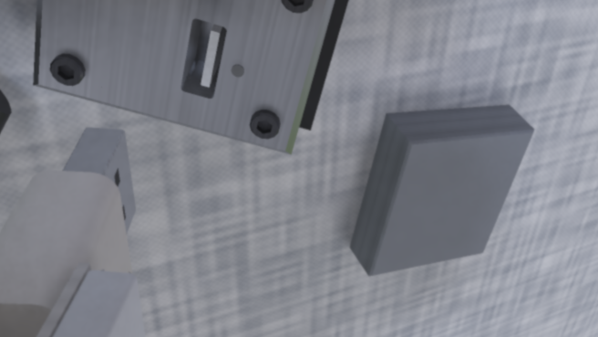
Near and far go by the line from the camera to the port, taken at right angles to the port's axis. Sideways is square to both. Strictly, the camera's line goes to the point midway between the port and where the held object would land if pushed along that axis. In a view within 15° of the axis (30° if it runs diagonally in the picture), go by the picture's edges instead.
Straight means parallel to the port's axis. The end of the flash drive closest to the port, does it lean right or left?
It leans left.
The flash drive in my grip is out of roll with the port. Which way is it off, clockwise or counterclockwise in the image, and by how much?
Counterclockwise, by 13°.
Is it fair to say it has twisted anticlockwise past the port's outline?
Yes
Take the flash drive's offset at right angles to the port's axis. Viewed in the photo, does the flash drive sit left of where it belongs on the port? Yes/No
Yes
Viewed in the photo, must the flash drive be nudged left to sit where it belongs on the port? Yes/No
No
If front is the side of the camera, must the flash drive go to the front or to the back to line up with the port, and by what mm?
To the front, 3 mm.
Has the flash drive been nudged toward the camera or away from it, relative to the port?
Away from it
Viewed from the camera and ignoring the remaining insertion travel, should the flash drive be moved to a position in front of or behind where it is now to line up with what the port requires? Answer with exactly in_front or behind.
in_front
